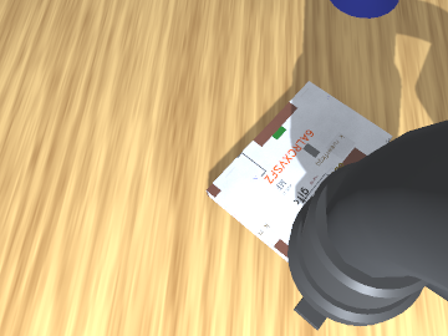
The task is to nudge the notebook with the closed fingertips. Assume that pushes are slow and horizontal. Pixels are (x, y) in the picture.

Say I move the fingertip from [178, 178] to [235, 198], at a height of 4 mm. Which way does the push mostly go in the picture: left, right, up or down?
right

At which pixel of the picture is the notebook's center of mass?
[301, 165]

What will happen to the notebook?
It slides, and turns counterclockwise by about 15° (seen from above).
